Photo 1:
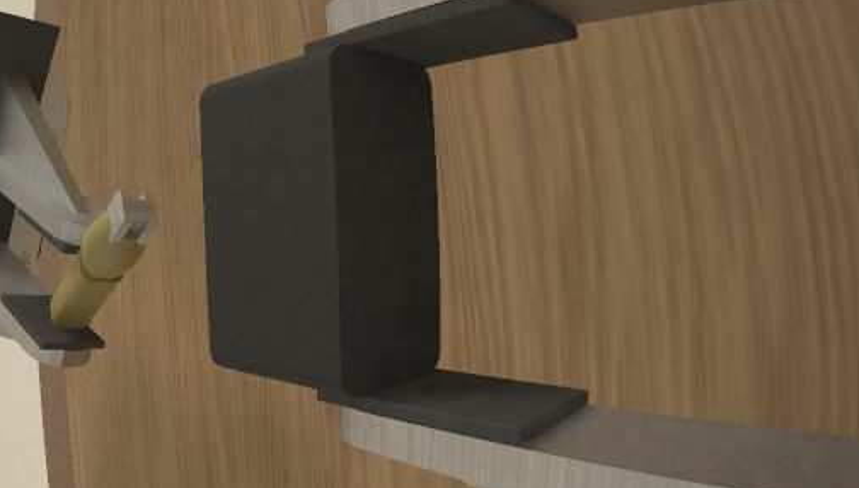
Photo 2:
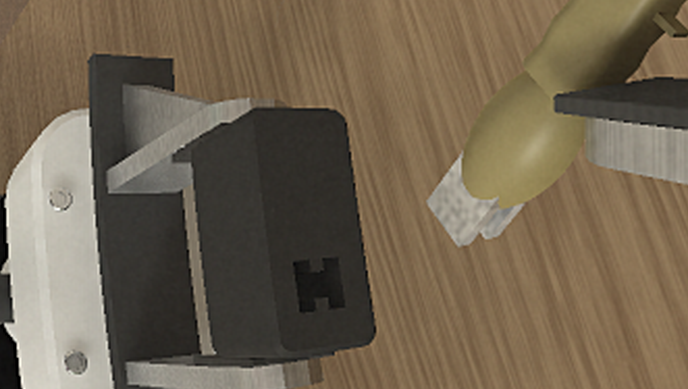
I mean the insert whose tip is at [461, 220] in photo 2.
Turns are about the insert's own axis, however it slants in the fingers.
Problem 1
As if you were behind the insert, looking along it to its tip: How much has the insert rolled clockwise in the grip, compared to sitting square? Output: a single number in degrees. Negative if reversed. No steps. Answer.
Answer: +7
